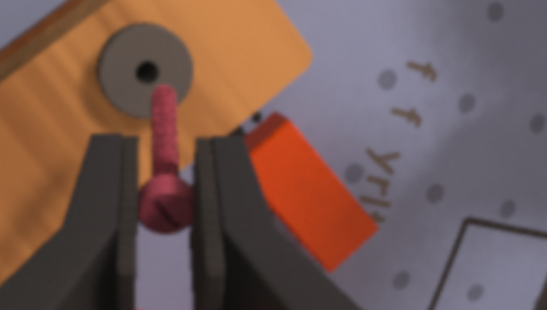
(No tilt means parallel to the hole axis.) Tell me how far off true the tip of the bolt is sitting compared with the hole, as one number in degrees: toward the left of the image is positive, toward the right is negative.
-10°

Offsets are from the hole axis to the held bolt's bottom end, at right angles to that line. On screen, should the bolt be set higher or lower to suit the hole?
higher

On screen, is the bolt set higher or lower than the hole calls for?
lower

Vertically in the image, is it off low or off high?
Low

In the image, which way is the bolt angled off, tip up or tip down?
Tip up

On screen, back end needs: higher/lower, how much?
Higher, 18°
